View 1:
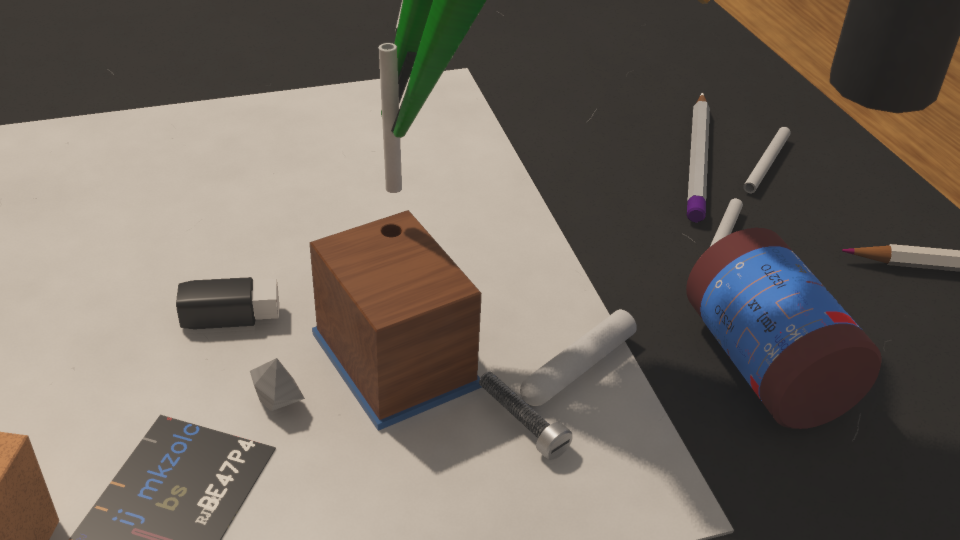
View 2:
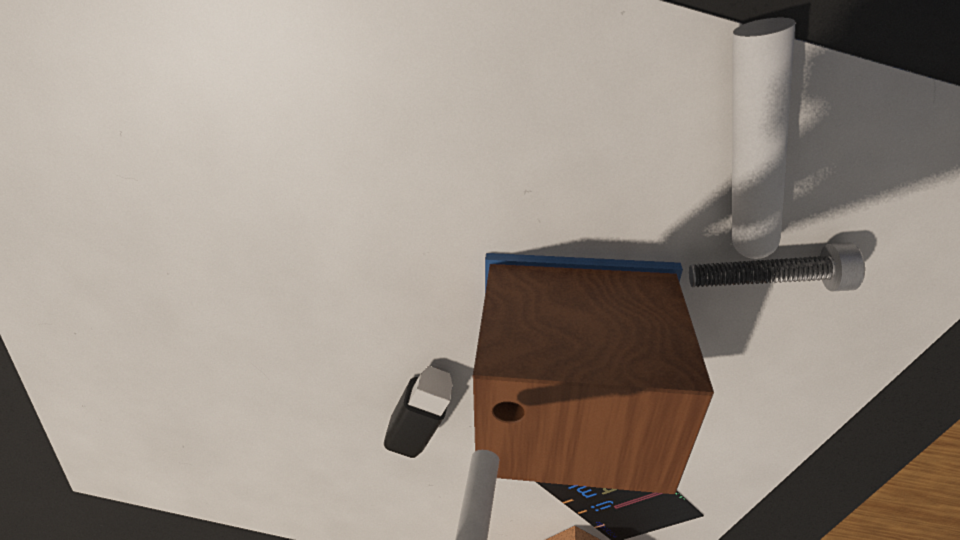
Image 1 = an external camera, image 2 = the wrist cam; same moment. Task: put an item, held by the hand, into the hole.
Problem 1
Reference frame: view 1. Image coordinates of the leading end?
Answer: (393, 188)

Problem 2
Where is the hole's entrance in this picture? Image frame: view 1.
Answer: (391, 230)

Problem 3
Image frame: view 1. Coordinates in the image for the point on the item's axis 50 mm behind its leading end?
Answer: (389, 84)

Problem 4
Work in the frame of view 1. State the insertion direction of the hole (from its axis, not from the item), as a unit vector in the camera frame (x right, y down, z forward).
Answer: [-0.04, 0.76, 0.65]

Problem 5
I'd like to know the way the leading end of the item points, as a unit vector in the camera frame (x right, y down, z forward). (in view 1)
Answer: [-0.01, 0.79, 0.61]

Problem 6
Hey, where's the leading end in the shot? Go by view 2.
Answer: (485, 458)

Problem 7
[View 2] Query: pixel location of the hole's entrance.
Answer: (508, 412)

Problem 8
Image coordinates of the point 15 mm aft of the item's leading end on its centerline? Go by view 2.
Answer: (475, 514)

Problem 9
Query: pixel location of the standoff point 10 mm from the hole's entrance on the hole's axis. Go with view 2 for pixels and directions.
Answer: (506, 442)

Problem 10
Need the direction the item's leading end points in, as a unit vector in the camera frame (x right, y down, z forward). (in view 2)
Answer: [0.16, -0.59, 0.79]

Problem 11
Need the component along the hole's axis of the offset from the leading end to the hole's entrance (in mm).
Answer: 18.1 mm

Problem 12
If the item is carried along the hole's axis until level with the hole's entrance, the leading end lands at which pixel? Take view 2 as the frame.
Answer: (491, 401)

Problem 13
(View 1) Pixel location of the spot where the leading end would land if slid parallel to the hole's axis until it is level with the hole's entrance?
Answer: (394, 221)

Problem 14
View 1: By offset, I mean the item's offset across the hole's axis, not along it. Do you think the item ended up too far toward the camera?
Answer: No

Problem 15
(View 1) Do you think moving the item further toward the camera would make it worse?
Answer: No

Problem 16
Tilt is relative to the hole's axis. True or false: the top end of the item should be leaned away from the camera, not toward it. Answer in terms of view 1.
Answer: False

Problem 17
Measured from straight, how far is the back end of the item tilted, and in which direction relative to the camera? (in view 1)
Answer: 3.0°, away from the camera

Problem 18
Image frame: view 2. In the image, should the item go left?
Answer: No
